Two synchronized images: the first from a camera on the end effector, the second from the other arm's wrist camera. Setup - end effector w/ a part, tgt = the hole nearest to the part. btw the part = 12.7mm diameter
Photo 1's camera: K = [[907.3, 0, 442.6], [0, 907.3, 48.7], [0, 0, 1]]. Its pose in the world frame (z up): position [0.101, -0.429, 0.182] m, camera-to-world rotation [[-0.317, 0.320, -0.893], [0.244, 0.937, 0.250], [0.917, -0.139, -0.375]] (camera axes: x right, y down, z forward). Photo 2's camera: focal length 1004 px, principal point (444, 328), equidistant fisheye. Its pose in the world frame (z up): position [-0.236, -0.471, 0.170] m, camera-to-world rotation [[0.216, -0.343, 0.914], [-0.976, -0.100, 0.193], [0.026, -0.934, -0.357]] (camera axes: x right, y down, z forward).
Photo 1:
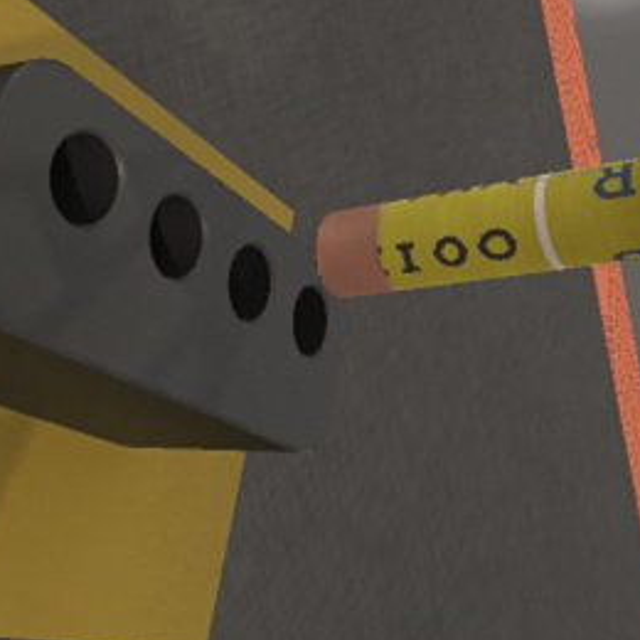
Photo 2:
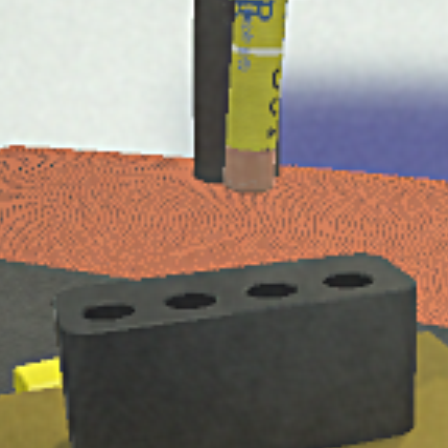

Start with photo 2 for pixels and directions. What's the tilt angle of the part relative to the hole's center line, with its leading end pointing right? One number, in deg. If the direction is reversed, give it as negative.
-5

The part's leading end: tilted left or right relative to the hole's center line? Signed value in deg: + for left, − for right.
+5

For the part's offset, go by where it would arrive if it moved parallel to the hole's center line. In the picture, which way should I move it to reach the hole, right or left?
right

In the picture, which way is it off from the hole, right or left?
left

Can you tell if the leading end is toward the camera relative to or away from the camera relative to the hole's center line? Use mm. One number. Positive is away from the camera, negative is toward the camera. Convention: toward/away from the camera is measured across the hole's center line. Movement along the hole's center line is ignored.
+1.8

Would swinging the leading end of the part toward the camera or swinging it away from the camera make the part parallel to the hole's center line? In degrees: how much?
toward, 2 degrees
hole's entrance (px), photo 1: (180, 236)
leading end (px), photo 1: (334, 255)
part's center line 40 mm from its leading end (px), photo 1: (587, 216)
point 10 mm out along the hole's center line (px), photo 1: (231, 232)
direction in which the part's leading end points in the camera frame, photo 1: [-0.89, 0.22, 0.40]
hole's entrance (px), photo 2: (270, 289)
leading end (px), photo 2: (248, 188)
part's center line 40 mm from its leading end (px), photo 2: (259, 31)
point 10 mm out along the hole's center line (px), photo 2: (269, 252)
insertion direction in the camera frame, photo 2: [-0.03, 0.93, 0.36]
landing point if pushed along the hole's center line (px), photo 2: (251, 287)
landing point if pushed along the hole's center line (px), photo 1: (191, 264)

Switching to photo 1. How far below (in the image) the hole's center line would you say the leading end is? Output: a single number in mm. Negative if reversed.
+4.5

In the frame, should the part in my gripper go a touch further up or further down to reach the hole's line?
up

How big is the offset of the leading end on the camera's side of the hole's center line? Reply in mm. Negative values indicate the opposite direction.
-2.7

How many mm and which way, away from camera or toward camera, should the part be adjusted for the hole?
2.7 mm toward the camera.
